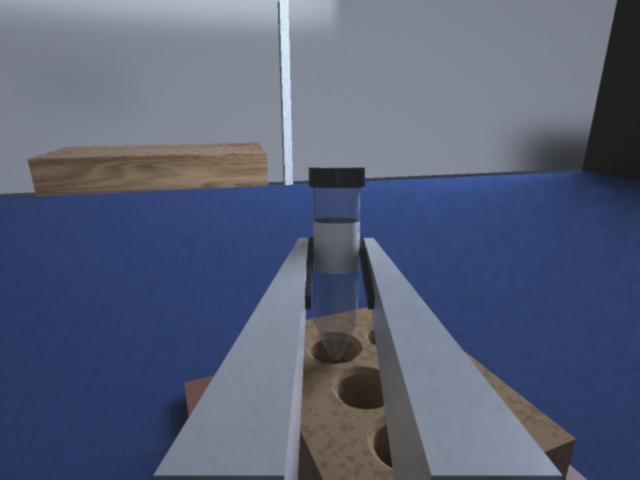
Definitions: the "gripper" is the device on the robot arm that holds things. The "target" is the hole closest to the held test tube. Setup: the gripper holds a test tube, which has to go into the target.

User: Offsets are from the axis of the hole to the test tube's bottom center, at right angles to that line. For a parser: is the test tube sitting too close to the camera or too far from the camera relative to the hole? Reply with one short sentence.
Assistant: It is too close to the camera.

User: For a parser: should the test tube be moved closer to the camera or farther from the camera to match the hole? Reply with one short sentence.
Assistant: It should be moved farther from the camera.

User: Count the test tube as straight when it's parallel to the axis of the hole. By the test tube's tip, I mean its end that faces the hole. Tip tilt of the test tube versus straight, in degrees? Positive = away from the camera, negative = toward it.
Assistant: -8°

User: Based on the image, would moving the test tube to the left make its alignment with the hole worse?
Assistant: No

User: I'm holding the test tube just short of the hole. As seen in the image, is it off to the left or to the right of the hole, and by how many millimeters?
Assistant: To the right, 0.6 mm
